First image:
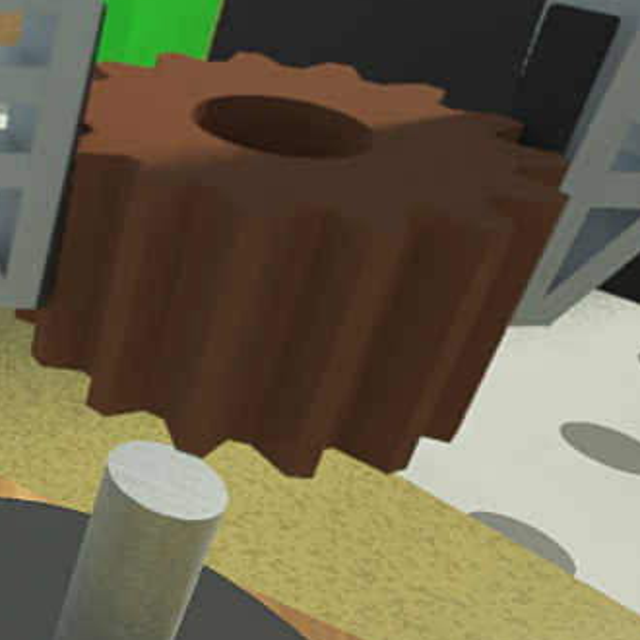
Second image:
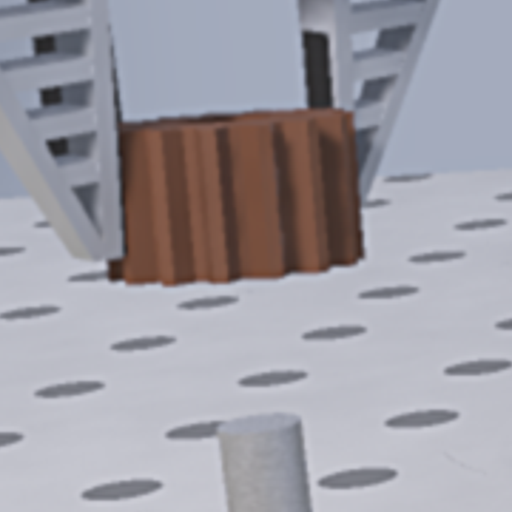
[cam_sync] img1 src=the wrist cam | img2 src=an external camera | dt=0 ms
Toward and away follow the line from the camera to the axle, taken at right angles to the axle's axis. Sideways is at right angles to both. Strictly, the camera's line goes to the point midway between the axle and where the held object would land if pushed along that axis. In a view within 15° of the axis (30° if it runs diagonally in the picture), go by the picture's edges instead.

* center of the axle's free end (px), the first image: (166, 478)
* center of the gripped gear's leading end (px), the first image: (218, 335)
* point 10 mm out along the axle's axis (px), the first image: (191, 406)
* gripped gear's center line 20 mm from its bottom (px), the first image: (273, 145)
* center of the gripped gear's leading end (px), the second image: (237, 269)
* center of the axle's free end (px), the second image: (259, 423)
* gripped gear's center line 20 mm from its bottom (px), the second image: (225, 132)
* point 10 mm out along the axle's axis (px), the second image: (251, 356)
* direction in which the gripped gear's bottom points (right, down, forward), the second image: [0.05, 0.99, 0.13]
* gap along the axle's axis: 22.1 mm
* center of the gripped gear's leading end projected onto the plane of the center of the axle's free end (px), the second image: (255, 415)
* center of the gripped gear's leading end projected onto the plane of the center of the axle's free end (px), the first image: (158, 507)
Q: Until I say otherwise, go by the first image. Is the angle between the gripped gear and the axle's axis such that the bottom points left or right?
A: right
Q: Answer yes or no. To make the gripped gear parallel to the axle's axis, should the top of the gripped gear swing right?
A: yes
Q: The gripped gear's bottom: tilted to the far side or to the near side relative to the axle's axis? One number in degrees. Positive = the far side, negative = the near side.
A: 3
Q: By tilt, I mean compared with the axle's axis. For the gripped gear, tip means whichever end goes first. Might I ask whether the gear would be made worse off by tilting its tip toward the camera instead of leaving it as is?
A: No
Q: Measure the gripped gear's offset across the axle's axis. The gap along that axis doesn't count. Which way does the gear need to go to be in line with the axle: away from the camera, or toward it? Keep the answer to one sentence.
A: It needs to go away from the camera.
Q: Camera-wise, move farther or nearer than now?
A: Farther
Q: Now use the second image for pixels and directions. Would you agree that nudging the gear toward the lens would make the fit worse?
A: No
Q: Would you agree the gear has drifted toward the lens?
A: No
